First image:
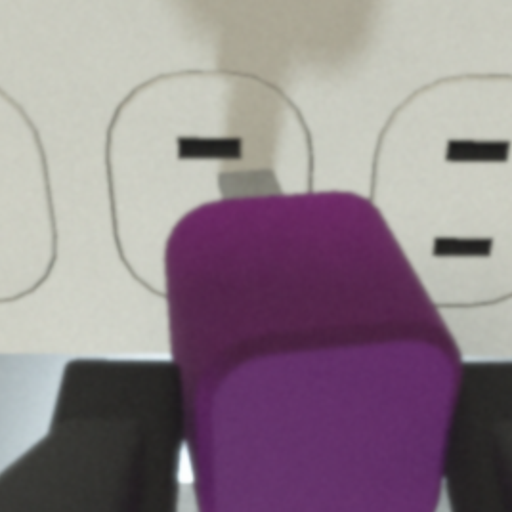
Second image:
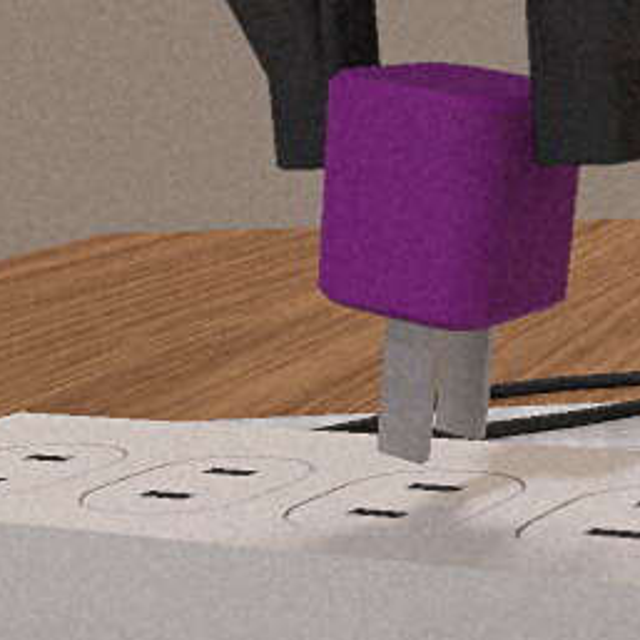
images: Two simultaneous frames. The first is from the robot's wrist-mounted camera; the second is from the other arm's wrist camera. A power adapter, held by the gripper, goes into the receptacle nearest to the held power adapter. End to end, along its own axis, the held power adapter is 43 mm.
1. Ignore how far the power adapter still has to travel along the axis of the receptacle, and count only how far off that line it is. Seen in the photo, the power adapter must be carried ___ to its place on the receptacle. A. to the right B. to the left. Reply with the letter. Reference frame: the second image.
B
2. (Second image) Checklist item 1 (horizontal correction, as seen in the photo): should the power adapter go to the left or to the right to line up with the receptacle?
Left
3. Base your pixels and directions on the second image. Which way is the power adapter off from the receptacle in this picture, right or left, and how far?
Right, 3.5 mm
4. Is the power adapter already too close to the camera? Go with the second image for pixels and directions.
Yes
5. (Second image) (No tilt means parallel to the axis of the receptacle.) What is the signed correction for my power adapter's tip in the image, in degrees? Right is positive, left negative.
8.8°
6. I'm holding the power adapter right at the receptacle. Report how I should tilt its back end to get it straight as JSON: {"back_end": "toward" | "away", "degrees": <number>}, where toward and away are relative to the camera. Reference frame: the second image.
{"back_end": "away", "degrees": 6.0}
